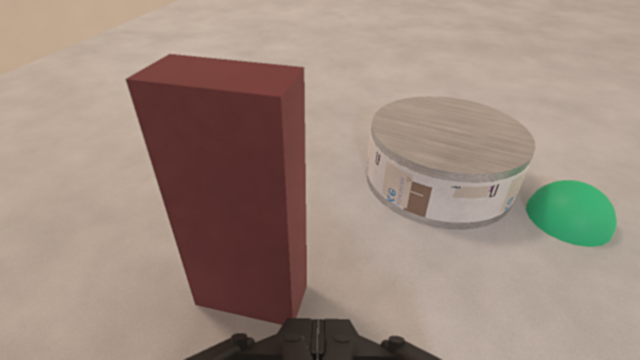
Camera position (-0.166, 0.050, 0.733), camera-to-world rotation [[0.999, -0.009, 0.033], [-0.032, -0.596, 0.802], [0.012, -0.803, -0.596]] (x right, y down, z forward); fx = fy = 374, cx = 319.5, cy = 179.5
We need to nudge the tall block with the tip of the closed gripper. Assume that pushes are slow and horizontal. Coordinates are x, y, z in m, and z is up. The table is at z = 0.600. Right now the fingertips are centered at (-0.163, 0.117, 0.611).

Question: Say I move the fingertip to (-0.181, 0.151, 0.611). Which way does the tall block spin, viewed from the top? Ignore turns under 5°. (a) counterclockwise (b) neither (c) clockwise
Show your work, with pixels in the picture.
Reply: The push goes from (317, 350) to (271, 273).
In the picture, it goes mostly up.
The center of mass is at (239, 208). Projected to the push's height, it's at (250, 278).
The push's line passes right of the center of mass.
Pushing up, right of the center of mass, turns it counterclockwise.
Answer: a

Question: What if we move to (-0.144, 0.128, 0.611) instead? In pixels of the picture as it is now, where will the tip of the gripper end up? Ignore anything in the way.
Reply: (369, 321)

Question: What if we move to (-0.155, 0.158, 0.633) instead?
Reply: (336, 221)
